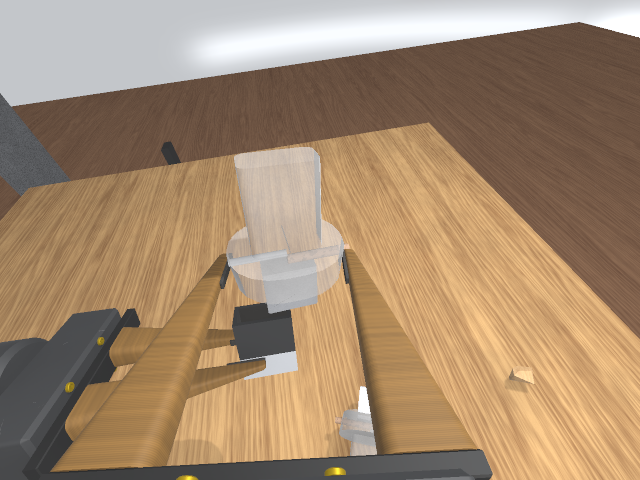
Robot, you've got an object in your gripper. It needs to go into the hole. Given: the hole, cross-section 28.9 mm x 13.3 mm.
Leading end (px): (291, 301)
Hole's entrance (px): (262, 312)
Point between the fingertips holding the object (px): (287, 253)
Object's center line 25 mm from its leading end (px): (288, 268)
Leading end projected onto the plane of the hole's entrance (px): (292, 311)

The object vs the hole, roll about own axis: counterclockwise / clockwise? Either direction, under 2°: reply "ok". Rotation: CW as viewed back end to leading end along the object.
Counterclockwise

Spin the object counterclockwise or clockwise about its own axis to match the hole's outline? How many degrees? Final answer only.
5° clockwise

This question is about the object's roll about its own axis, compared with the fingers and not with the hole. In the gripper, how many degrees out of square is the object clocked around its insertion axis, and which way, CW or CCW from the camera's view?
13° CCW

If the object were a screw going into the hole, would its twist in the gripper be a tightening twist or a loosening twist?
It would be a loosening twist of 13 degrees.

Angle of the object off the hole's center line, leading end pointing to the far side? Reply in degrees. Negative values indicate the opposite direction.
10

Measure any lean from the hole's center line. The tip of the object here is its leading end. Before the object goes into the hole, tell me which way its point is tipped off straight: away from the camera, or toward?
Away

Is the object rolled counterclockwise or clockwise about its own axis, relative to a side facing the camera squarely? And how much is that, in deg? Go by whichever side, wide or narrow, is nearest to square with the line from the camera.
7° counterclockwise

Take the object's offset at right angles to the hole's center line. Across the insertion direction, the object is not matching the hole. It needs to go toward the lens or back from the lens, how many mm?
Back from the lens, 5.1 mm.

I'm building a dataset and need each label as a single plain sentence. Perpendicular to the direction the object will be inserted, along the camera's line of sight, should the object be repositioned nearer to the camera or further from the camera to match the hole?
It should be repositioned further from the camera.
